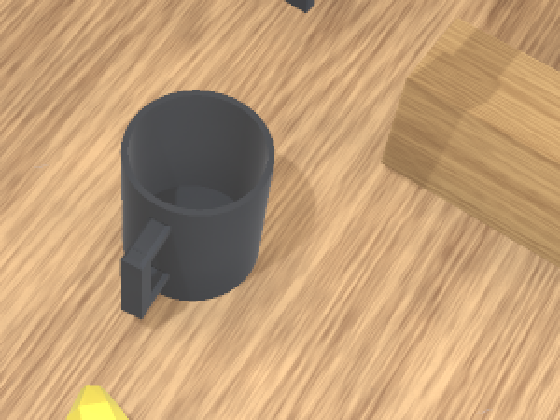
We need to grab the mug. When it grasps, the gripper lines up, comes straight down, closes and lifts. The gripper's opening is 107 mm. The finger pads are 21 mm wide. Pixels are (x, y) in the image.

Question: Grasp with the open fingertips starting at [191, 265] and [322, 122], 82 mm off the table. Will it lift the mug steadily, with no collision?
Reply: No
